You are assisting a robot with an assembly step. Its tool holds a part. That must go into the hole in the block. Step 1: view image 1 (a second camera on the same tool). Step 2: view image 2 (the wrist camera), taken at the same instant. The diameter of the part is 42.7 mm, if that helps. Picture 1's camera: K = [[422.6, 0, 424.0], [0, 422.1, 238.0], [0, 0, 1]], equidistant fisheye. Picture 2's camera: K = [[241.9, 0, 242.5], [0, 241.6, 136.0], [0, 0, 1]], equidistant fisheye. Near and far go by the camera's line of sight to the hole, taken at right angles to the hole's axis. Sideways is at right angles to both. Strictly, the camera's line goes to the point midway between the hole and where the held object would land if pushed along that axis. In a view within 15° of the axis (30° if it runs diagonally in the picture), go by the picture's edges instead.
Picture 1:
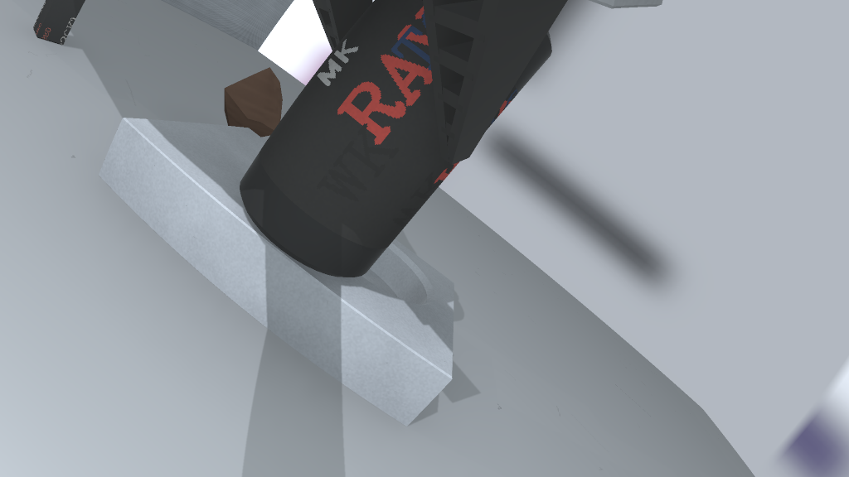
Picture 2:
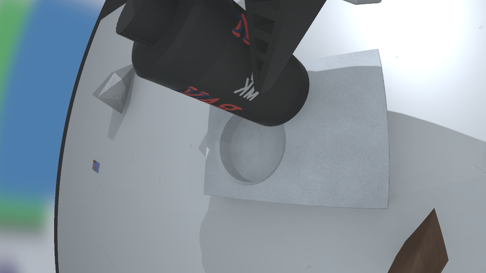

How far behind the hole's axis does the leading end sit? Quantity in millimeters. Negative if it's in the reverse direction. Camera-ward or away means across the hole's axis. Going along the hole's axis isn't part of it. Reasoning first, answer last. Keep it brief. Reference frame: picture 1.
Picture 1: leading end at (303, 227), hole at (375, 253)
Picture 2: leading end at (276, 90), hole at (247, 143)
Let g be the gap along the axis, d the offset away from picture 1's camera, and s the offset to the right in picture 1
s ≈ -22.6 mm
In picture 1 it looks -6.1 mm out along the axis: 0.96 g + 0.29 d + 0.02 s = -6.1
In picture 2 it looks -32.6 mm across the axis (down is positive): 0.94 d + 0.33 s = -32.6
Solving: g = 2.2 mm, d = -26.7 mm
=> -26.7
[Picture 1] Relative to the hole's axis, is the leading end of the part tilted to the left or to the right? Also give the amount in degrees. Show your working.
Leading end at (303, 227)
50 mm back along its center line: (418, 78)
If it were straight, that would be at (411, 74)
The difference has a component of 9.0 px to the right
At about 3.9 px/mm, that's 9.0 / 3.9 = 2.3 mm
Its tail end leans asin(2.3 / 50) = 3° that way, so its leading end points to the left
=> 3° left
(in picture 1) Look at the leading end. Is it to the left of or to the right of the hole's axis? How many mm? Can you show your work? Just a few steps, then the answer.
Leading end at (303, 227), hole at (375, 253)
Gap along the axis ≈ 2.3 mm
Pushed straight in, it lands at (298, 233)
Its miss has a component of 73.7 px to the left
Scale that way ≈ 3.26 px/mm
Offset = 73.7 / 3.26 = 22.6 mm
=> 22.6 mm left
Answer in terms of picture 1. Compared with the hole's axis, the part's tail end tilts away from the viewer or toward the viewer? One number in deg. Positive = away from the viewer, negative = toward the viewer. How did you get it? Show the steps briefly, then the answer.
If it were straight, the part would be seen about 70° from end-on
It's seen about 68° from end-on
Its tail end leans 70 - 68 = 2° toward the viewer, so its leading end points away from the viewer
=> -2
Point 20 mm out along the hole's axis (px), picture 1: (410, 206)
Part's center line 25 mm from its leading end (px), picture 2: (250, 73)
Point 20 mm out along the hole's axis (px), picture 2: (225, 137)
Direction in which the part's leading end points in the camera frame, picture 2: [0.61, 0.19, 0.77]
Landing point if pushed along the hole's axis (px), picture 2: (278, 92)
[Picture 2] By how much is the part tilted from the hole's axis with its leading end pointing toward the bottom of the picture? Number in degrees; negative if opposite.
0
